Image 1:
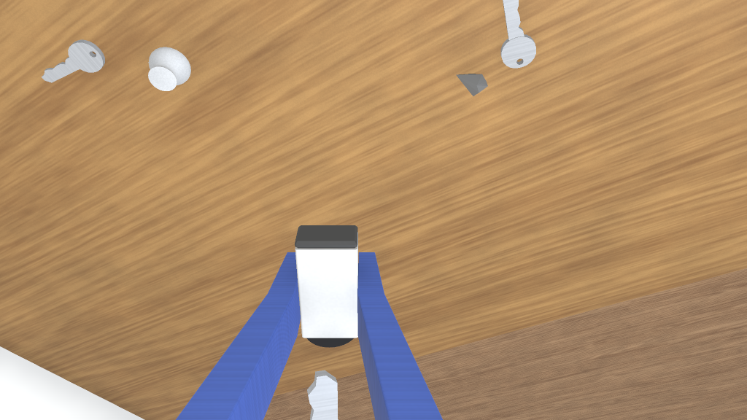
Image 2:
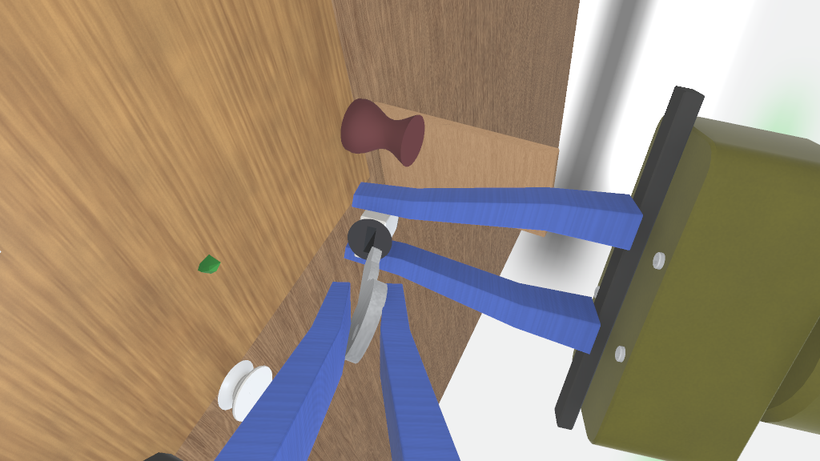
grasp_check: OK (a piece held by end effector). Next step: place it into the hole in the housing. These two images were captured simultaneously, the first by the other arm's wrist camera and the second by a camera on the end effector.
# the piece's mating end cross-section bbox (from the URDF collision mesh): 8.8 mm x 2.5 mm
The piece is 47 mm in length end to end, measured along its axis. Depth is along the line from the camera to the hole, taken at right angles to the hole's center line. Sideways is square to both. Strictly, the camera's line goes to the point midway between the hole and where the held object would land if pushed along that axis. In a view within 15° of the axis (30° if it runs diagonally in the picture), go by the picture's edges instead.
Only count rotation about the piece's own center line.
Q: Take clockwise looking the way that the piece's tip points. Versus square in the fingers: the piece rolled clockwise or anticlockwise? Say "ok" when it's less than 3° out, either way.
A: Clockwise
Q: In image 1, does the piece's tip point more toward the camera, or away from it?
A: Toward
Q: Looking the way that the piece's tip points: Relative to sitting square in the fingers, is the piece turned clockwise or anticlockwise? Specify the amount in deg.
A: Clockwise, 23°
